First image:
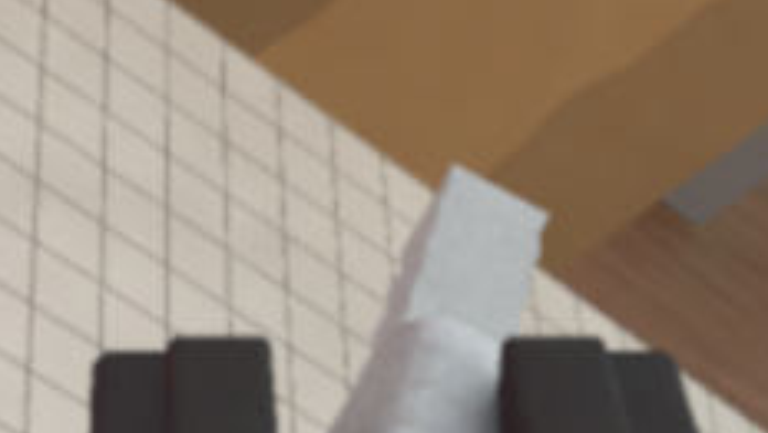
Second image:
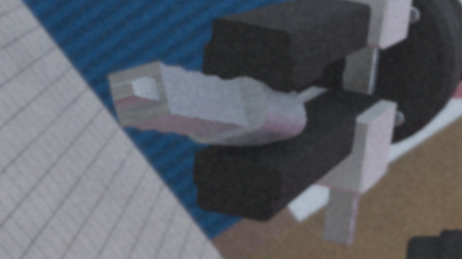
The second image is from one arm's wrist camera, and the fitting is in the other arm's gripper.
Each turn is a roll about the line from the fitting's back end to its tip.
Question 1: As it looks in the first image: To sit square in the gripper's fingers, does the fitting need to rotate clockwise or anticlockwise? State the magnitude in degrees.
anticlockwise, 25 deg

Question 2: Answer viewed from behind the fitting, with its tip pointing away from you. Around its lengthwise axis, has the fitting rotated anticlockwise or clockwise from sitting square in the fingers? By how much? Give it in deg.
clockwise, 25 deg

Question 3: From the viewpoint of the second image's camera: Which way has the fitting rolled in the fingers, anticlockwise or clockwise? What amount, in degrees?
anticlockwise, 25 deg

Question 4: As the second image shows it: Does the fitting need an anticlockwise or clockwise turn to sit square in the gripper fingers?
clockwise
